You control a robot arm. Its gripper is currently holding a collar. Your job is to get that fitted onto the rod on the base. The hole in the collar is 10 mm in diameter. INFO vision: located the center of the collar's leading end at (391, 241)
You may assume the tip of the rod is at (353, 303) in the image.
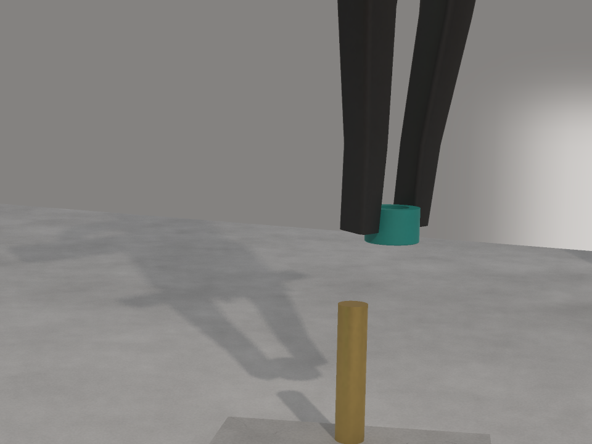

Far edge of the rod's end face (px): (353, 300)
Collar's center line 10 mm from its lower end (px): (392, 208)
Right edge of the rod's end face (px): (368, 304)
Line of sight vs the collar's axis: 82 degrees
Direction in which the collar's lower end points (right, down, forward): [-0.02, 0.99, 0.13]
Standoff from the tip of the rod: 19.7 mm
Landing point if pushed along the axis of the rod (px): (389, 305)
